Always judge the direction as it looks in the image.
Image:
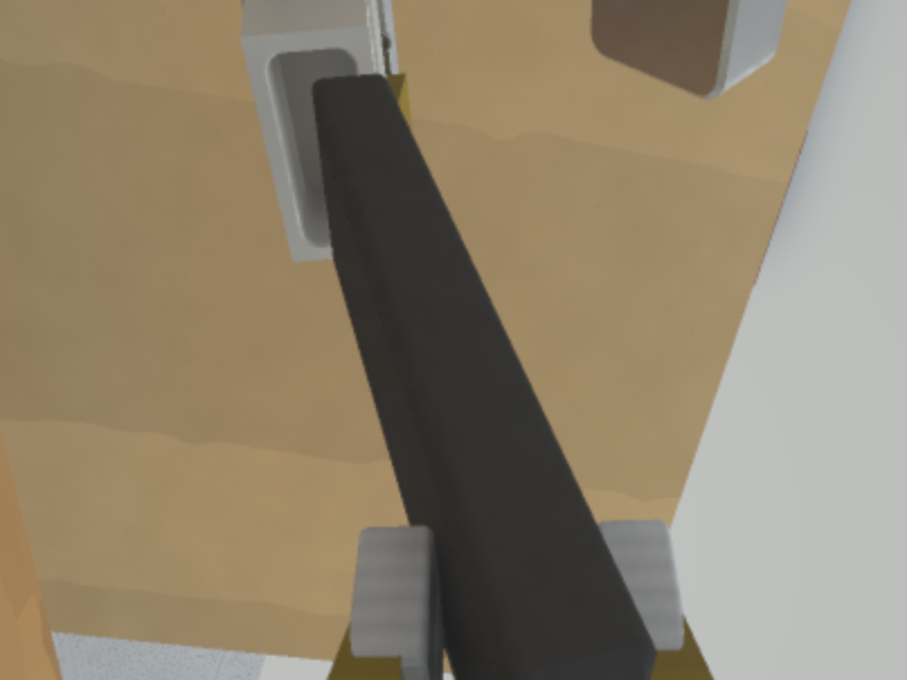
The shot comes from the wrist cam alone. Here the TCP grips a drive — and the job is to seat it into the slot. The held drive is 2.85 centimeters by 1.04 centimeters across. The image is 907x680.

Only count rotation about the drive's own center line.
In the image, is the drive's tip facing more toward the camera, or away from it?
Away
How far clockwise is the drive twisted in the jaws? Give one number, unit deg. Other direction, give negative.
3
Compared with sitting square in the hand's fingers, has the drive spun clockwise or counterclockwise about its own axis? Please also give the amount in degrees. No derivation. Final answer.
Clockwise, 3°
